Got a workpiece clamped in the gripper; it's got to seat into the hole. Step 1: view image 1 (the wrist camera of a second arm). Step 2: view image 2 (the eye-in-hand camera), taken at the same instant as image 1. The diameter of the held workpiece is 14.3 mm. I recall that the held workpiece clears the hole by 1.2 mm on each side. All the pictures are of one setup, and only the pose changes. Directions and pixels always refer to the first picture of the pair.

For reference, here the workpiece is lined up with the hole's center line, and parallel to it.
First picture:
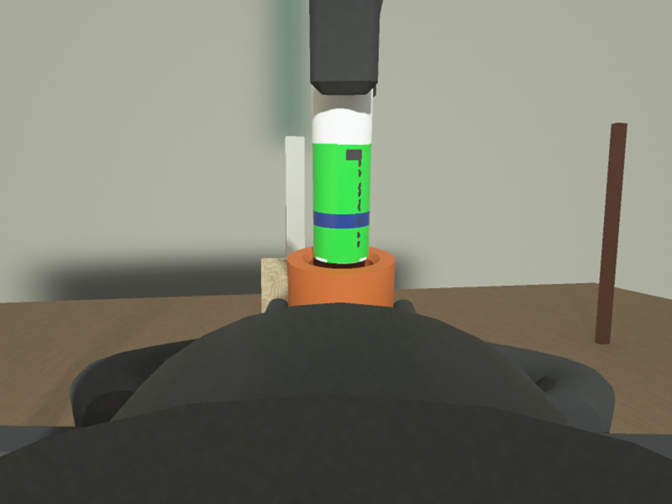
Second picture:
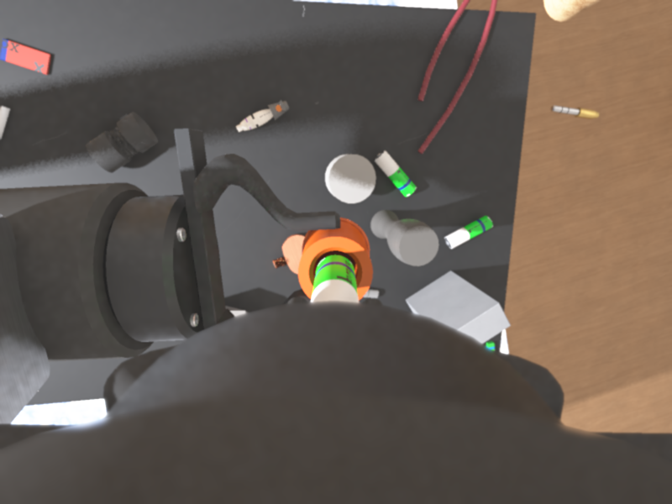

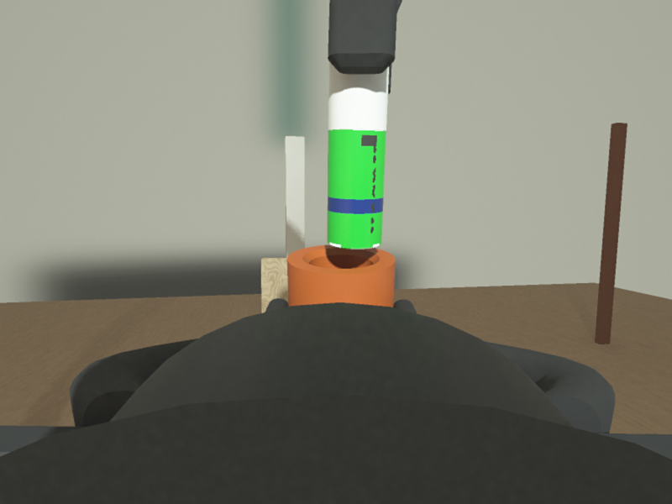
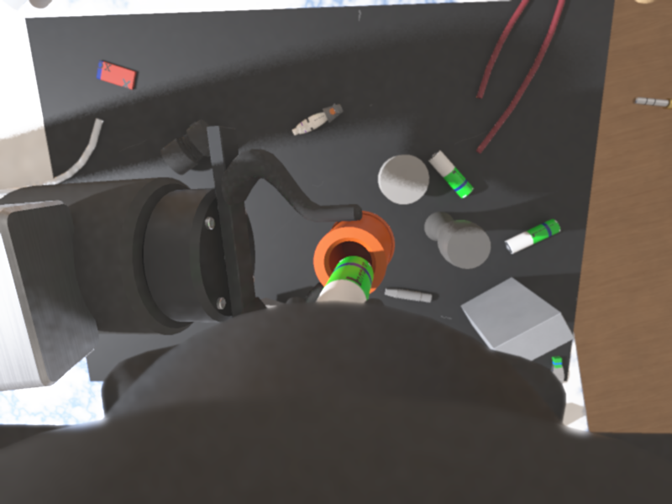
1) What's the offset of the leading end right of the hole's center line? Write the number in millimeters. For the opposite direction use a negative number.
3.4
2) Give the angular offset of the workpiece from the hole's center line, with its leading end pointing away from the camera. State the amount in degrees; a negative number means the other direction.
-1
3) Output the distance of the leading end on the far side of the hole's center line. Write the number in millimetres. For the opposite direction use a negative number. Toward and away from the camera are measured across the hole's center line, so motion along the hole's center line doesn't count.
2.1
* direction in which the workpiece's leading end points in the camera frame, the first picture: [-0.01, 0.97, 0.24]

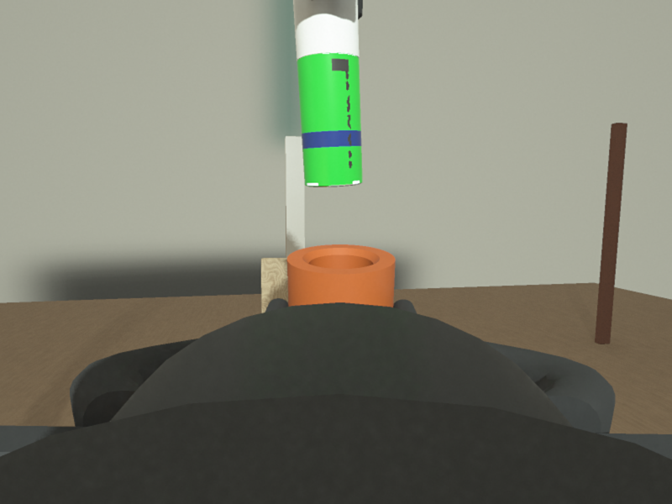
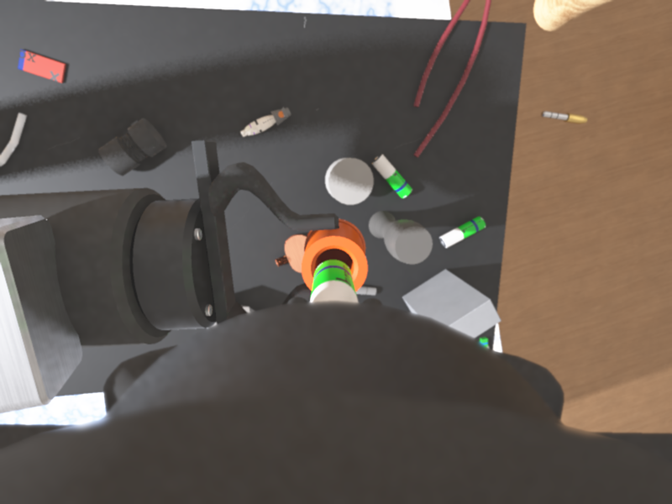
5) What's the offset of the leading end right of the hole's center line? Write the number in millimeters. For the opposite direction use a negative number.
-2.0
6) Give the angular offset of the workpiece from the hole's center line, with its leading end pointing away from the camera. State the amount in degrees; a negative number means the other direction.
-1
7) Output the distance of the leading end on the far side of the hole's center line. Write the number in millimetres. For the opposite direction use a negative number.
-0.2
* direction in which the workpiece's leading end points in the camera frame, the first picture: [0.04, 0.97, 0.23]

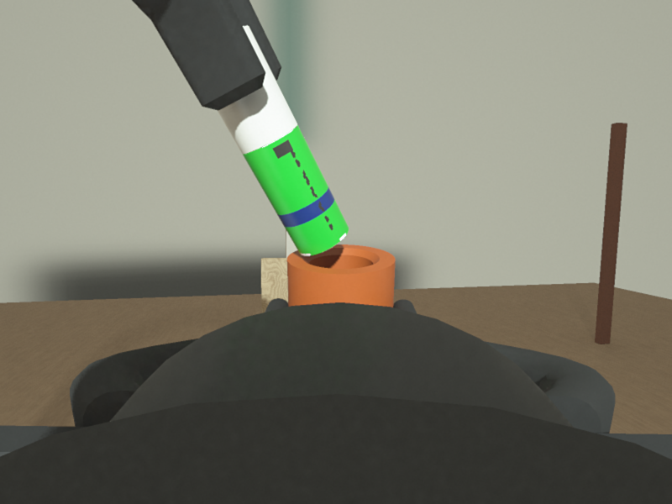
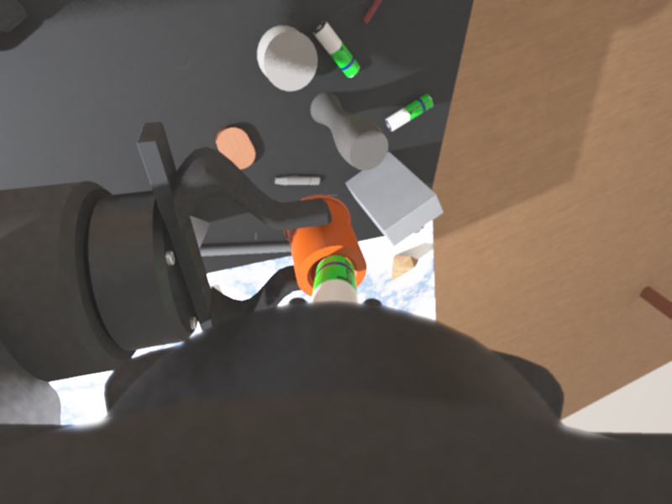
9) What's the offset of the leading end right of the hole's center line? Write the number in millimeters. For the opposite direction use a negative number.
-4.4
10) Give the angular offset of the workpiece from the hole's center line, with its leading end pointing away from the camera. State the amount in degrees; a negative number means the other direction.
12
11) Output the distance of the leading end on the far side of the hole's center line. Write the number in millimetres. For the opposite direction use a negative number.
0.3
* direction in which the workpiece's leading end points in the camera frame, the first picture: [0.43, 0.81, 0.41]
